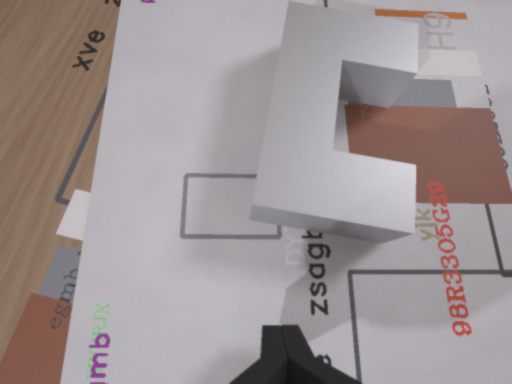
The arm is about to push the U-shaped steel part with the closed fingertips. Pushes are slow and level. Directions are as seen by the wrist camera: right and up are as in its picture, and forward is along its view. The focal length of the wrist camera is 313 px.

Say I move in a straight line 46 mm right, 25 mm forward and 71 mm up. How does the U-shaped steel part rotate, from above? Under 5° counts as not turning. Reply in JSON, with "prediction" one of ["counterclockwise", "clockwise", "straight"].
{"prediction": "counterclockwise"}
